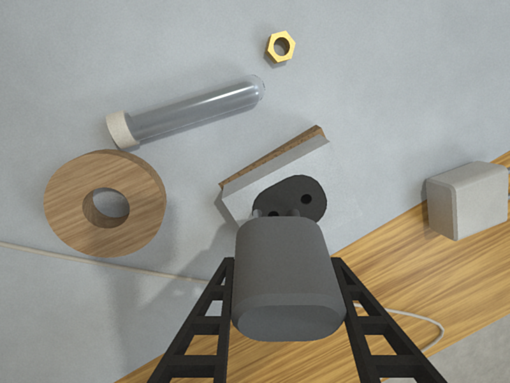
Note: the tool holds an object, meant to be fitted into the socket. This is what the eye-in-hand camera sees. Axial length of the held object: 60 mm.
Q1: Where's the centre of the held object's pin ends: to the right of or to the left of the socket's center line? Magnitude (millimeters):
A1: 7 mm left

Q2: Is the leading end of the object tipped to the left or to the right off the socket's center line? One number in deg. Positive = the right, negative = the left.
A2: 5.7

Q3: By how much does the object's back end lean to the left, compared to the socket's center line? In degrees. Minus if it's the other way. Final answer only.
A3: 5.7

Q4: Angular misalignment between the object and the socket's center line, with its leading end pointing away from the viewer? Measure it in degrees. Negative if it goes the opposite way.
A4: -10.7

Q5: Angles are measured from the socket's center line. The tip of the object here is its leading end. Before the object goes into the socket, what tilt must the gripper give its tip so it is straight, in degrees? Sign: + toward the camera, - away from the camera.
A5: -10.7°

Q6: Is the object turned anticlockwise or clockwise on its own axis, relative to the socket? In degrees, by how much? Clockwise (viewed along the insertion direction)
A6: 28.3° clockwise

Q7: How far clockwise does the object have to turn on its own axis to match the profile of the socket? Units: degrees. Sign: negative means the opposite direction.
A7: -28.3
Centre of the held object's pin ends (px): (275, 211)
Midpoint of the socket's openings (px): (289, 207)
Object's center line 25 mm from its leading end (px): (280, 247)
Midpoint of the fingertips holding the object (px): (282, 260)
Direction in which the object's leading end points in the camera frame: [-0.01, -0.55, 0.83]
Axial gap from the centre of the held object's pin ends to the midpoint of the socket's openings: 3 mm
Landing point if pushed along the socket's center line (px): (275, 209)
